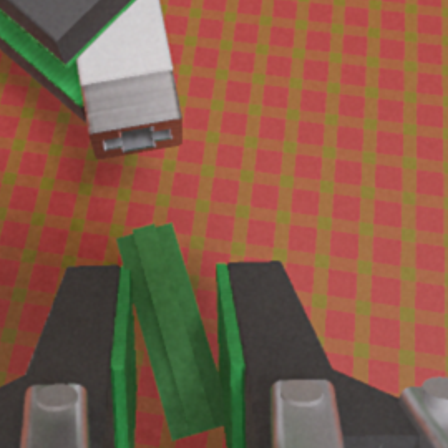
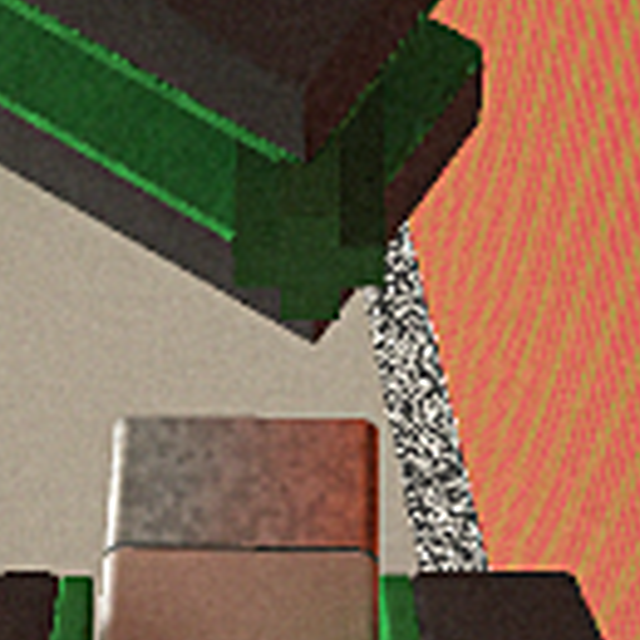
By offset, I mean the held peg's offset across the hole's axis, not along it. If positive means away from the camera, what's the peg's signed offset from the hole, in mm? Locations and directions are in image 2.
-1.6 mm
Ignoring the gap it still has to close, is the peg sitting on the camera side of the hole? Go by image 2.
Yes
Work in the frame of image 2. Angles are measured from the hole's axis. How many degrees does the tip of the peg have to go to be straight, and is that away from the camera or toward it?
6.3°, away from the camera
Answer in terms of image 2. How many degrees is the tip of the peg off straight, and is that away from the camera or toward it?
6.3°, toward the camera
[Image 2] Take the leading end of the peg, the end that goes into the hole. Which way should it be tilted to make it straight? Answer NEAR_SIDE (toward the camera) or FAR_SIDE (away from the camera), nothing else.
FAR_SIDE
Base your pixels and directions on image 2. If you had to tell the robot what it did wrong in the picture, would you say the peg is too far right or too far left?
I'd say it's too far right.
